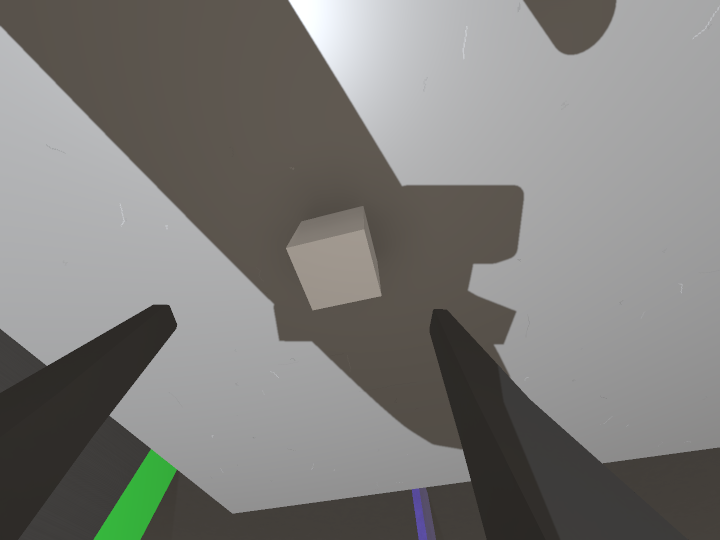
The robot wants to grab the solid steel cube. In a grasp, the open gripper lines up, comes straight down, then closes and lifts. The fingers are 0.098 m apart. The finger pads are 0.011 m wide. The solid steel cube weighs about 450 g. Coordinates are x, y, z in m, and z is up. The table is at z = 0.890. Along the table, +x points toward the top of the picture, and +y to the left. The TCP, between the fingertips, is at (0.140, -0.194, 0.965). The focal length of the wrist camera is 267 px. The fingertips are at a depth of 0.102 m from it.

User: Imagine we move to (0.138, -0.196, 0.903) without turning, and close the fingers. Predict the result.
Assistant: It's held firmly, and lifts cleanly.
